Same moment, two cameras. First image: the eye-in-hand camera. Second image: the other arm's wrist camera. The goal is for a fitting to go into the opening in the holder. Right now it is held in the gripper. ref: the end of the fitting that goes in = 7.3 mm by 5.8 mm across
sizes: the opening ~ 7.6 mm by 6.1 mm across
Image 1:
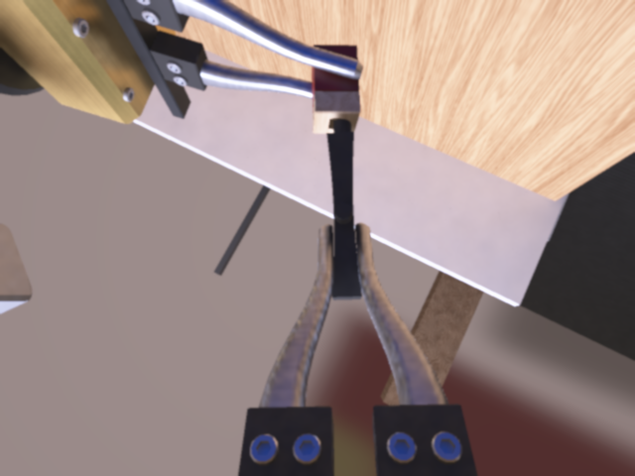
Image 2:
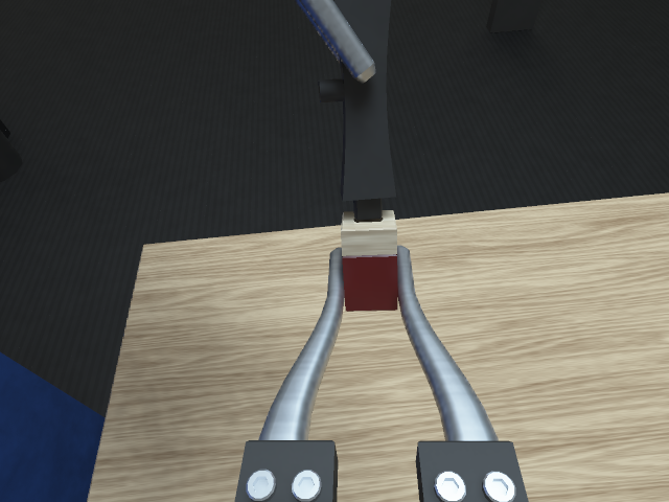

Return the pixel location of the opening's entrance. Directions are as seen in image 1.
[335, 123]
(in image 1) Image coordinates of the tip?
[340, 124]
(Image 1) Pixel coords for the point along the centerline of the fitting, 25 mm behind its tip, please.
[343, 198]
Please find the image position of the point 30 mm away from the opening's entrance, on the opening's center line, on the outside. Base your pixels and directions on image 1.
[339, 213]
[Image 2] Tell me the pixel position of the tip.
[368, 216]
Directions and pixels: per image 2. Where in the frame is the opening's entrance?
[368, 219]
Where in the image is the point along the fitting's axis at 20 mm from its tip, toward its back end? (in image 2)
[365, 139]
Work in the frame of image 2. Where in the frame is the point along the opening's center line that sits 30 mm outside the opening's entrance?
[364, 97]
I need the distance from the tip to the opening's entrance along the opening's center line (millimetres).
0.2
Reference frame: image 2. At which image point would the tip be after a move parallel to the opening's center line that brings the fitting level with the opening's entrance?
[368, 217]
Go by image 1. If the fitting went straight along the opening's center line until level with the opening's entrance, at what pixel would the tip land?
[340, 123]
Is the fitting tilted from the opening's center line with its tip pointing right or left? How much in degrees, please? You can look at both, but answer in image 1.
0.0°
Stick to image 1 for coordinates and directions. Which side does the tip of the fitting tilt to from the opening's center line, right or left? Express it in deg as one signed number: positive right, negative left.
0.0
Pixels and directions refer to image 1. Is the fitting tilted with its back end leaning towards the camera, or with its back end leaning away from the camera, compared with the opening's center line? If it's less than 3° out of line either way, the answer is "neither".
neither
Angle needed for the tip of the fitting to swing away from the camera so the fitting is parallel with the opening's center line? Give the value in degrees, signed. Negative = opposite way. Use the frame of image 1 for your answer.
0.0
